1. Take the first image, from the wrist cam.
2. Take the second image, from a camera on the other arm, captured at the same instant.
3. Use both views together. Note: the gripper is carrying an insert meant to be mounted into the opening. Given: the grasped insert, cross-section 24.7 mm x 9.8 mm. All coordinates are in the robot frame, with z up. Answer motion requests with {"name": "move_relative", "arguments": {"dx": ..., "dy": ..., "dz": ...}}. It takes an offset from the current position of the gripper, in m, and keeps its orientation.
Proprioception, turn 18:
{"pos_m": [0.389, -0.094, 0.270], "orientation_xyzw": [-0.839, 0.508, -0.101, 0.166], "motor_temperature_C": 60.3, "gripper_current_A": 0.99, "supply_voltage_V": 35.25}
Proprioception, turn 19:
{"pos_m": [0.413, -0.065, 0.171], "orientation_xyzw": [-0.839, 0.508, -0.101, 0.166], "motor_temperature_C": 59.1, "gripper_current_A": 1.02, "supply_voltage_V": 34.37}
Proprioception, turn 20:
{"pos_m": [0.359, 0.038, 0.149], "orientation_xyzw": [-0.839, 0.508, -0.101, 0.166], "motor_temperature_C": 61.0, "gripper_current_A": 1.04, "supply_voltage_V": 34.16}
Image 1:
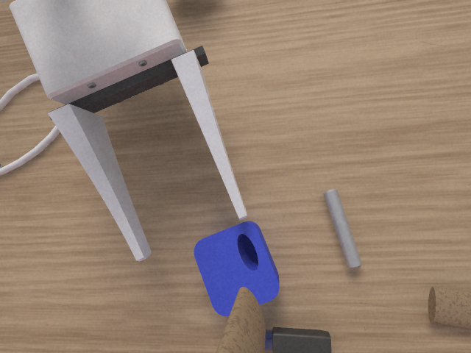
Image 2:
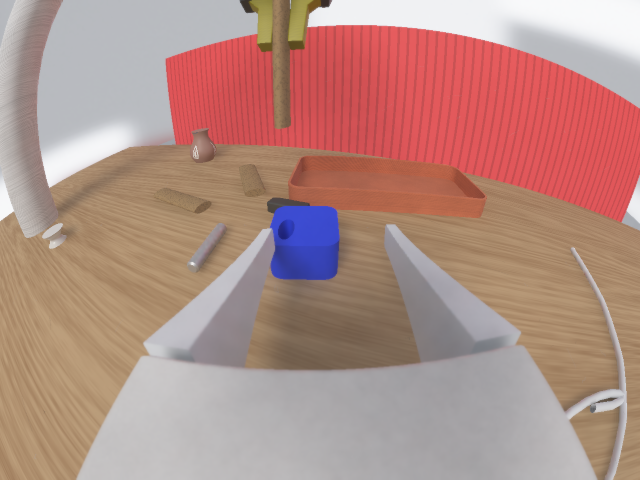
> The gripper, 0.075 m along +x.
{"name": "move_relative", "arguments": {"dx": 0.075, "dy": 0.000, "dz": 0.000}}

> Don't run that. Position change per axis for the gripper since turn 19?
[-0.054, 0.103, -0.022]

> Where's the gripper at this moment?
[0.359, 0.038, 0.149]
